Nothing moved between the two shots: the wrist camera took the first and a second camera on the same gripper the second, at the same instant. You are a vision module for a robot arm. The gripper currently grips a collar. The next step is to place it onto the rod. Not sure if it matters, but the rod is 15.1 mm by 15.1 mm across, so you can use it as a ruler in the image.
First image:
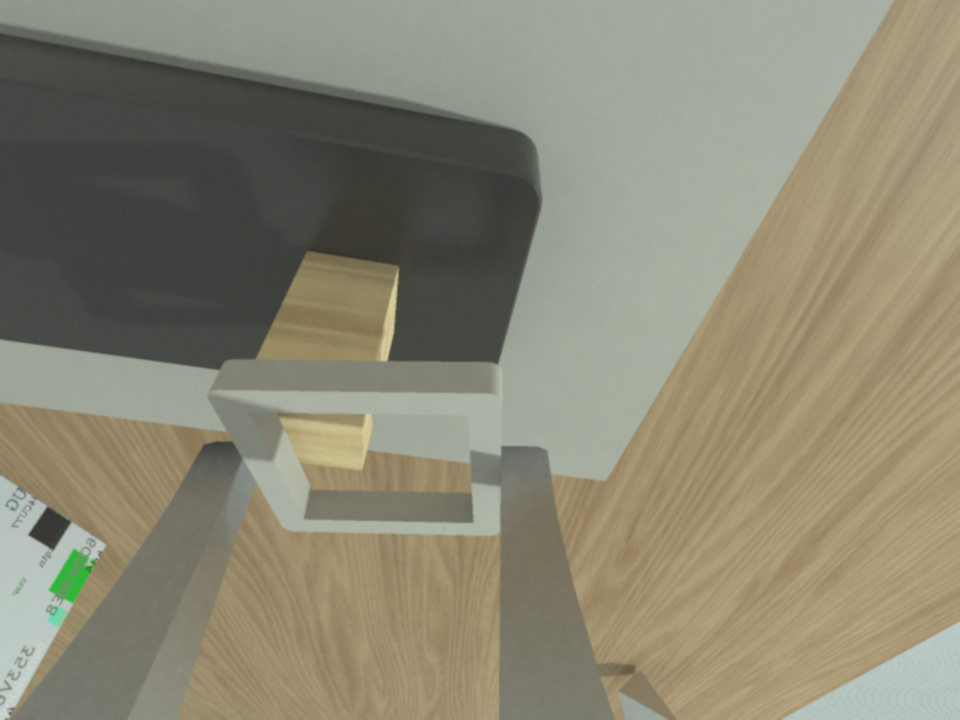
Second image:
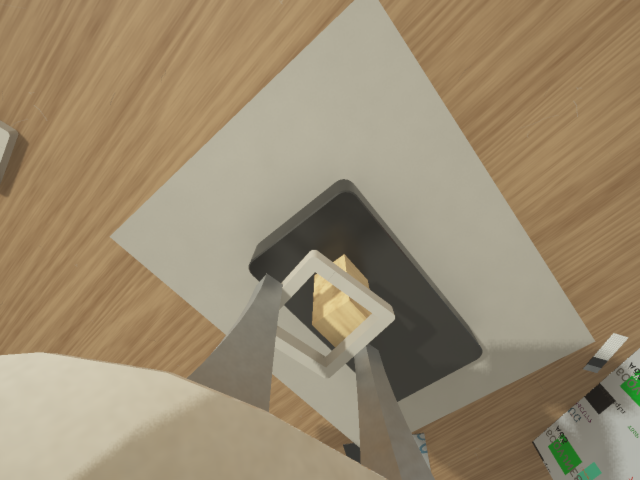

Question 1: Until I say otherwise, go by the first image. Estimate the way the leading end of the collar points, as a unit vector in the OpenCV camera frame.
[0.03, -0.72, 0.70]

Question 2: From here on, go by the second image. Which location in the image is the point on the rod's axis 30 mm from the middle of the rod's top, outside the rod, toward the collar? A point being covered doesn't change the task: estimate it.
(351, 408)

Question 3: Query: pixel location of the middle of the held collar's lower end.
(320, 313)

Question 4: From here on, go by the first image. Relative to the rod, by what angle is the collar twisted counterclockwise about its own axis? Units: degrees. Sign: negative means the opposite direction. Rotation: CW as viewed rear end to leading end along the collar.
10.6

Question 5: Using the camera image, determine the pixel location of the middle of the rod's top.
(307, 432)

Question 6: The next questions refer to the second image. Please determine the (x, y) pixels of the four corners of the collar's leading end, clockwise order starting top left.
(313, 247), (394, 307), (327, 368), (248, 318)

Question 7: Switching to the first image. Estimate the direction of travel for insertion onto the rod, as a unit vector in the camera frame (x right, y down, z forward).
[0.04, -0.70, 0.72]

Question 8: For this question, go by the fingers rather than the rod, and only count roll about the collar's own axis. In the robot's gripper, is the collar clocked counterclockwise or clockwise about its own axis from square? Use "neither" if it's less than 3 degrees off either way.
neither

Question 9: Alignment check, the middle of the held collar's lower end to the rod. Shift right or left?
left

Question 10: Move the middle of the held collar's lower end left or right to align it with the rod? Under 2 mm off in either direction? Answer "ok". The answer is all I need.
left

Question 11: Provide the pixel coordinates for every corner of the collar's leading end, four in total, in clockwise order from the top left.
(219, 357), (502, 360), (499, 506), (294, 501)

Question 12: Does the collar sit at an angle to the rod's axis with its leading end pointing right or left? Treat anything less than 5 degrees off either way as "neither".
neither

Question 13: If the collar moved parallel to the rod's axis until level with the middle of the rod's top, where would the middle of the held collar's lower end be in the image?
(382, 434)

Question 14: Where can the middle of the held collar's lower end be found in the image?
(380, 442)

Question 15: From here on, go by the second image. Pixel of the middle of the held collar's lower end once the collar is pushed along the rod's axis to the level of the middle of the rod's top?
(320, 310)

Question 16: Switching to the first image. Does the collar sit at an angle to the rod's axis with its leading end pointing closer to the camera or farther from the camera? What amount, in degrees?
1.3 degrees closer

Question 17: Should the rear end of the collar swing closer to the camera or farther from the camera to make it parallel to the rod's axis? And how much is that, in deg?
1.3 degrees closer

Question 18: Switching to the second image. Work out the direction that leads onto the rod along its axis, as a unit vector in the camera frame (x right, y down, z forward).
[0.01, -0.42, 0.91]

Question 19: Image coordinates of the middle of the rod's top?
(345, 327)

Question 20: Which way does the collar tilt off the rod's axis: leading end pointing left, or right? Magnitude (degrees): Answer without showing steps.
0.8 degrees left

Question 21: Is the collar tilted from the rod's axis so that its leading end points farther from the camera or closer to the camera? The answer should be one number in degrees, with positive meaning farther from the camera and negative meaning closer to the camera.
1.2
